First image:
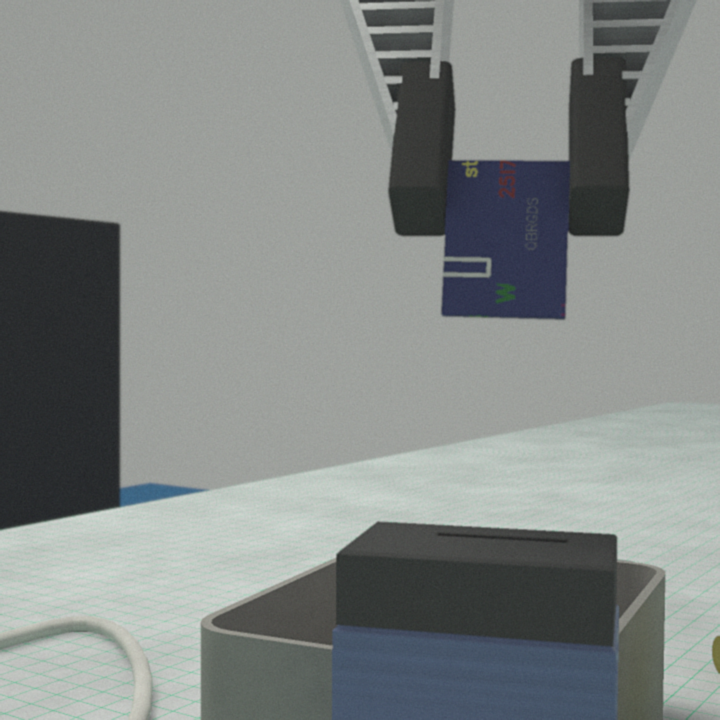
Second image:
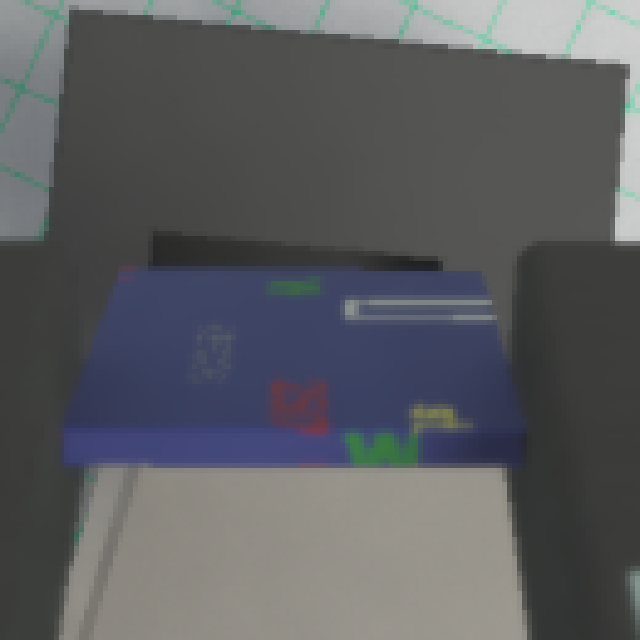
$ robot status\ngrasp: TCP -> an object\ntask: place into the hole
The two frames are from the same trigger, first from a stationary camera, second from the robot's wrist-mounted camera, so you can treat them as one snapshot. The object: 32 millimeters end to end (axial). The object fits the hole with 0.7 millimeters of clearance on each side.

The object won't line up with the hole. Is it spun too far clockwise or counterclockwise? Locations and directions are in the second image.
It's spun 5° too far counterclockwise.

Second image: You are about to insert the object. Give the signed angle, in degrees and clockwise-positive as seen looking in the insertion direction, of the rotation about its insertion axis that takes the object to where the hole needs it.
+5°

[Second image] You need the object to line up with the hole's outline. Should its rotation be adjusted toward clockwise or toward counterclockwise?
It should be adjusted toward clockwise.

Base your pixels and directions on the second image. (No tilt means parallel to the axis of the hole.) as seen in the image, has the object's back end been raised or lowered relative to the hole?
it's been lowered.

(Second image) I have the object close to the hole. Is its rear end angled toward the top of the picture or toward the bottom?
Bottom
